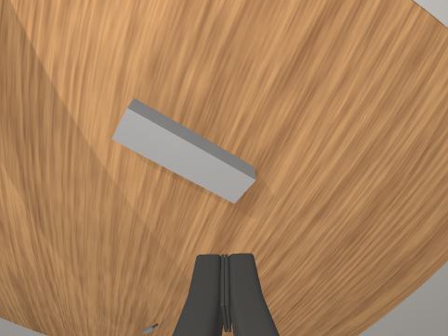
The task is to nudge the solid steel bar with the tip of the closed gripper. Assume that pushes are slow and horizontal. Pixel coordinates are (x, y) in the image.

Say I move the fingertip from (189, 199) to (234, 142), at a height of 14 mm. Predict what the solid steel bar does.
It slides, and turns counterclockwise by about 50° (seen from above).

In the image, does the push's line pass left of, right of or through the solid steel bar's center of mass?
Right of it

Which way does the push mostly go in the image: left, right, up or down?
up
